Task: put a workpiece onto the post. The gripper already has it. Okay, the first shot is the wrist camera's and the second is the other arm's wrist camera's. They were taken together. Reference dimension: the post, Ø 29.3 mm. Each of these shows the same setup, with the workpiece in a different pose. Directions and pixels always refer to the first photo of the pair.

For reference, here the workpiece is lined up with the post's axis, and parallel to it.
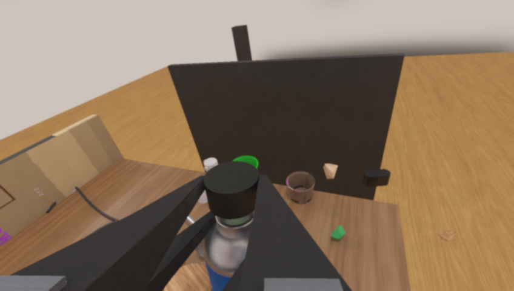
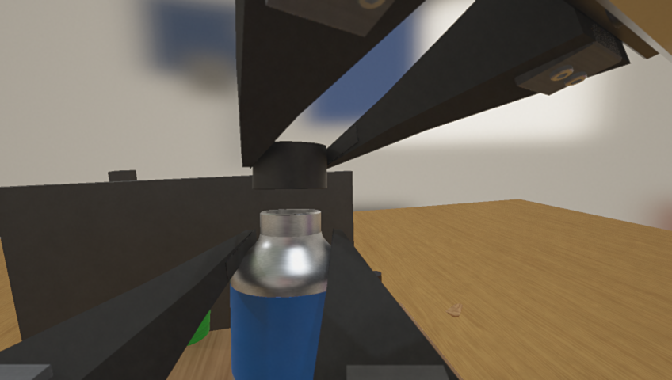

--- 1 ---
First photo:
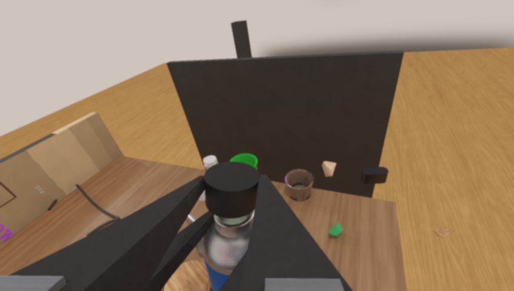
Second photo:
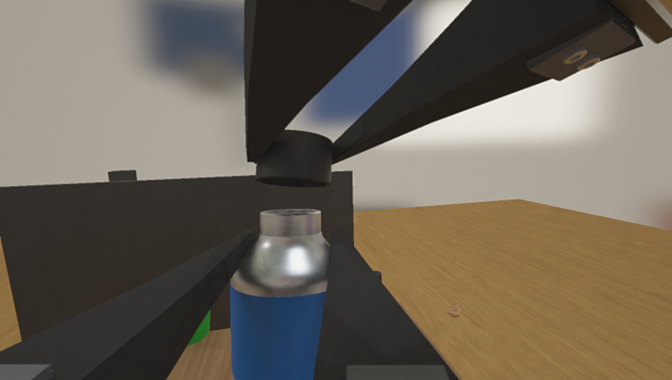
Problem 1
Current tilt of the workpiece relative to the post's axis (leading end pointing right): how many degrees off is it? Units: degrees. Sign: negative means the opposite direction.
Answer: -7
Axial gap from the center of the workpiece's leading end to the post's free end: 0.0138 m

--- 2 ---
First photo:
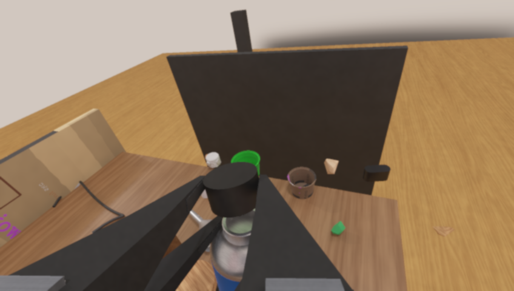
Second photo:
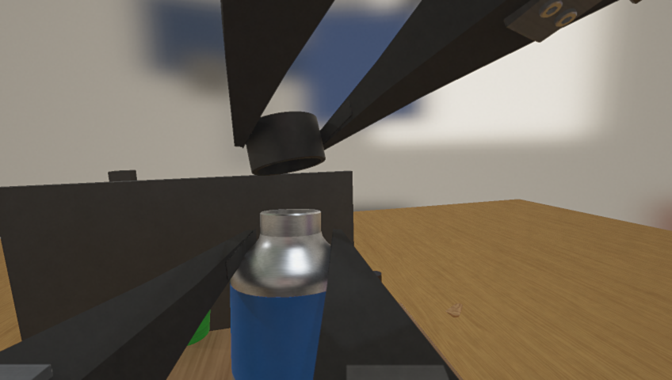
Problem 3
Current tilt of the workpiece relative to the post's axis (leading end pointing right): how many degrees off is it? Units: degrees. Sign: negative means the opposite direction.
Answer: 5
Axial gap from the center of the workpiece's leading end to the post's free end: 0.0215 m

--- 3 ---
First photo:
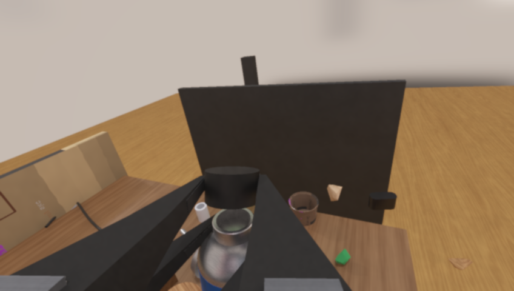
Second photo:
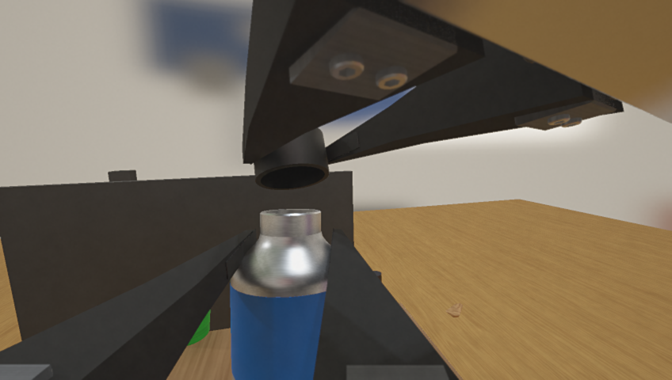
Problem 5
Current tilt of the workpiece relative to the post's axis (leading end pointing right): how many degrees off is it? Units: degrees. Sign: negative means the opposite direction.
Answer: -5
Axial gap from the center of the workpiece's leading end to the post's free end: 0.0160 m

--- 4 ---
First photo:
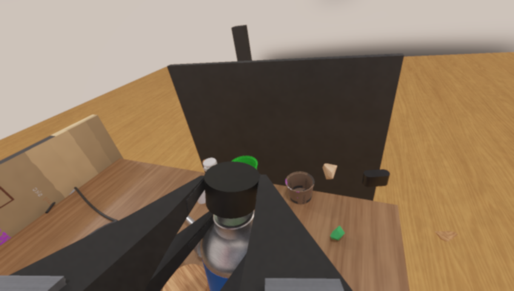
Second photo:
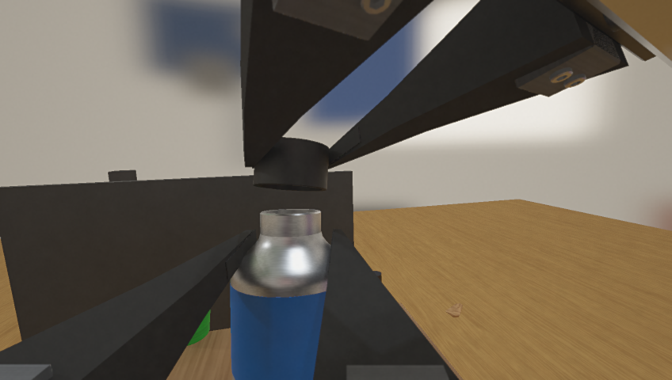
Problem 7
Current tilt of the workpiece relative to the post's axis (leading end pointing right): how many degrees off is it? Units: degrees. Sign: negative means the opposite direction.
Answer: -6
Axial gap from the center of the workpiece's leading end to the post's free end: 0.0114 m

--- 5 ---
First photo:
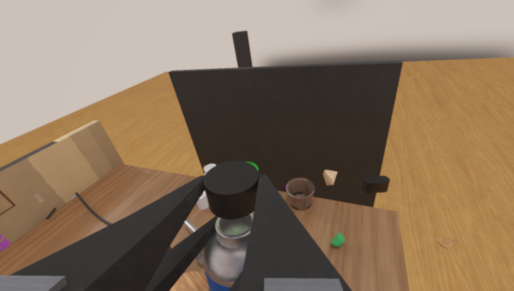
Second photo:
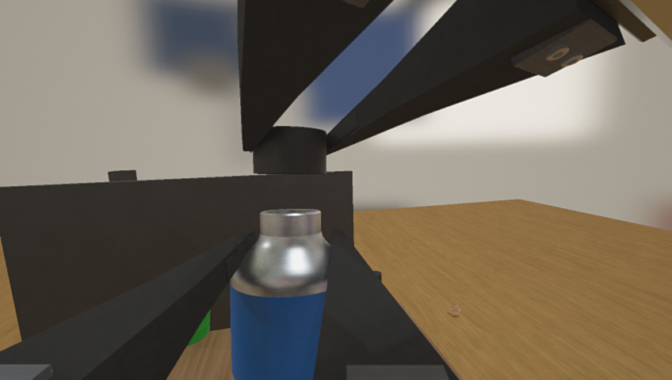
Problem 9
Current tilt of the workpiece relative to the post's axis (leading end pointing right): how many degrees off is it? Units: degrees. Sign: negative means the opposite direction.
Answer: 1
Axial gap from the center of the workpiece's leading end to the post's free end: 0.0184 m
